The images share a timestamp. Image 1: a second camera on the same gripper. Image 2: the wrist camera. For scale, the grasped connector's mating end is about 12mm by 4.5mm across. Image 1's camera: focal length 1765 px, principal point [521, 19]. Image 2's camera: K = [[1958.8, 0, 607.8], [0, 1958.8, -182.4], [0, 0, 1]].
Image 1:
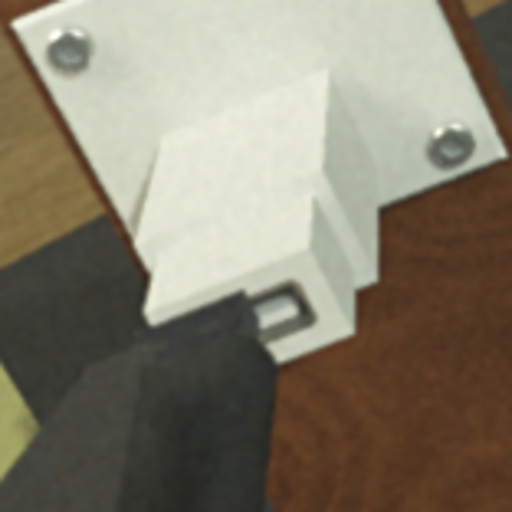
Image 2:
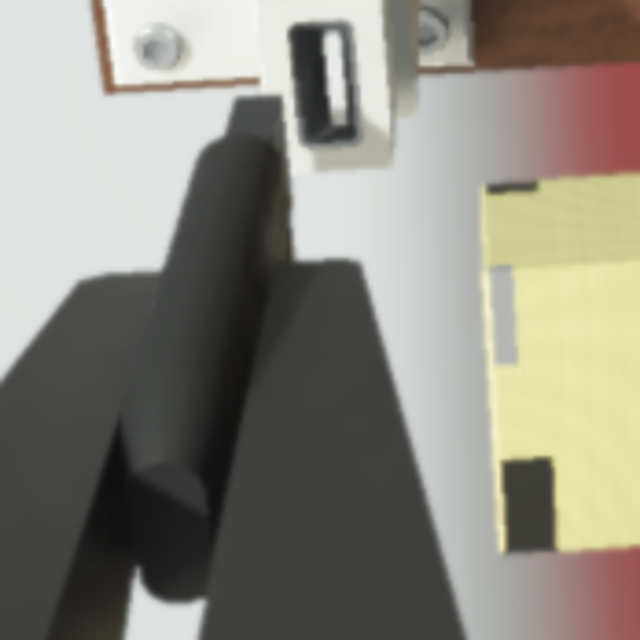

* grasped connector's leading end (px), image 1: [199, 326]
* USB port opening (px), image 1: [249, 323]
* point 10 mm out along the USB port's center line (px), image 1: [243, 375]
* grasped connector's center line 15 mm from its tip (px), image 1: [184, 405]
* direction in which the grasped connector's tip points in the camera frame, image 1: [-0.07, -0.33, 0.94]
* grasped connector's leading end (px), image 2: [264, 150]
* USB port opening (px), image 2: [325, 85]
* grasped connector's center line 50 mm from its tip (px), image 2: [172, 530]
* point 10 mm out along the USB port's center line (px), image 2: [319, 140]
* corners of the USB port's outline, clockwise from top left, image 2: [293, 28], [347, 25], [357, 140], [305, 143]
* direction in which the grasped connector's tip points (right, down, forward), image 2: [-0.04, -0.36, 0.93]
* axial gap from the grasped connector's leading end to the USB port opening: 7.0 mm
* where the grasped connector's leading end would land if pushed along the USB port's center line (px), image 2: [271, 112]
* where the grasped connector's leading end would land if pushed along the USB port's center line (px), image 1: [205, 291]
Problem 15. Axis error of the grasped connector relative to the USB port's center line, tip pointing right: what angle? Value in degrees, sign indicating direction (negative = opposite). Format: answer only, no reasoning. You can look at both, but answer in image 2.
+2
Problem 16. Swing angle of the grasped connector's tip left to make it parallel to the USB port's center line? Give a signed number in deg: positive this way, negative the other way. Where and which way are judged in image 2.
+2
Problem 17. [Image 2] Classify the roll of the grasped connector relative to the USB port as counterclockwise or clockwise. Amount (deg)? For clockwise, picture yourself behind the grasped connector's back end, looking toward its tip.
0 deg
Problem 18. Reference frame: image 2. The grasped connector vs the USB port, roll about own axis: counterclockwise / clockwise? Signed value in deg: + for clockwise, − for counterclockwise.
0
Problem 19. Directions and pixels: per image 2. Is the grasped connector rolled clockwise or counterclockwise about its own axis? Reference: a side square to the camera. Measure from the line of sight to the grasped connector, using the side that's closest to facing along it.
counterclockwise
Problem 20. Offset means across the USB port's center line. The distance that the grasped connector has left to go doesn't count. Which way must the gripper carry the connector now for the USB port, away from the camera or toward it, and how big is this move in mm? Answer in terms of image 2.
Toward the camera, 3.6 mm.
